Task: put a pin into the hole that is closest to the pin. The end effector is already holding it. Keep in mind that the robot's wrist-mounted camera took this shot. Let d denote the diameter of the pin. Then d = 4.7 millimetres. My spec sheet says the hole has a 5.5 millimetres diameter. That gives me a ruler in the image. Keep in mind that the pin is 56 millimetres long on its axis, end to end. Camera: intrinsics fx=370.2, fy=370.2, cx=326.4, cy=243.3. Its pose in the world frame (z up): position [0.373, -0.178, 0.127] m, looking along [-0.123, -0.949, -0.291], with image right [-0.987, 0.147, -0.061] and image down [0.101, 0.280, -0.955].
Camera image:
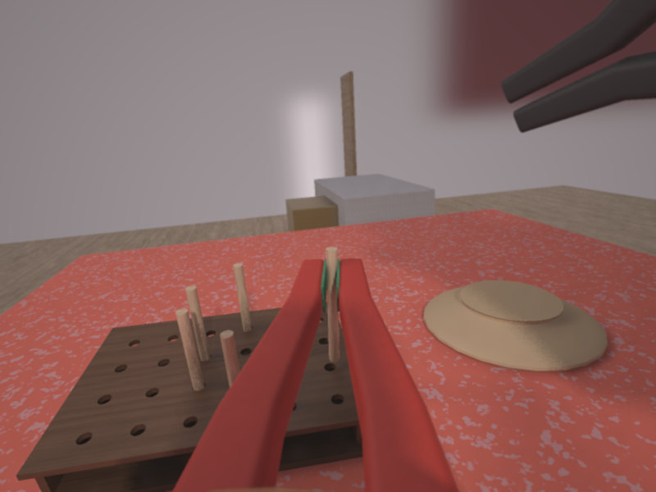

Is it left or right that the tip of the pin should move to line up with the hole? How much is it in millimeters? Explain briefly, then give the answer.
Tip at [334, 361], hole at [330, 367]
Gap along the axis ≈ 2.4 mm
Pushed straight in, it lands at [334, 365]
Its miss has a component of 4.6 px right
Scale that way ≈ 2.16 px/mm
Offset = 4.6 / 2.16 = 2.1 mm
Answer: Left, 2.1 mm
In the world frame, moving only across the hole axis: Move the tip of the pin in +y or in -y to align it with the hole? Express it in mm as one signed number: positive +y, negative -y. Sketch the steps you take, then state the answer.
Move right ≈ -2.1 mm, along [-0.99, 0.13, -0.01]
Move away from the camera ≈ -0.8 mm, along [-0.13, -0.99, 0.09]
y: -2.1 × 0.13 + -0.8 × -0.99 = 0.5 mm
Answer: +0.5
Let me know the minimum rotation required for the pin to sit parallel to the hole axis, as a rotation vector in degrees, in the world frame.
[-2, 1, 0]
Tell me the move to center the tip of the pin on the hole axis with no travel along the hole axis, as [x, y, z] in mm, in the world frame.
[2.2, 0.5, 0.0]
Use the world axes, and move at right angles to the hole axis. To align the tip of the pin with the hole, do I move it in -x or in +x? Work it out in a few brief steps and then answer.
Move right ≈ -2.1 mm, along [-0.99, 0.13, -0.01]
Move away from the camera ≈ -0.8 mm, along [-0.13, -0.99, 0.09]
x: -2.1 × -0.99 + -0.8 × -0.13 = 2.2 mm
Answer: +x
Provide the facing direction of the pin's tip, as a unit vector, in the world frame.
[0.03, -0.06, -1.00]
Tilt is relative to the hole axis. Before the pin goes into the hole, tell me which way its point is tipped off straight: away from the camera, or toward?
Toward
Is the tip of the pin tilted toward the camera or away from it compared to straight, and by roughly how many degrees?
Toward the camera, 2°
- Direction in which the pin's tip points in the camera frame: [0.03, 0.94, 0.34]
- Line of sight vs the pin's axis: 52°
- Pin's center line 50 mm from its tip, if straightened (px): [329, 263]
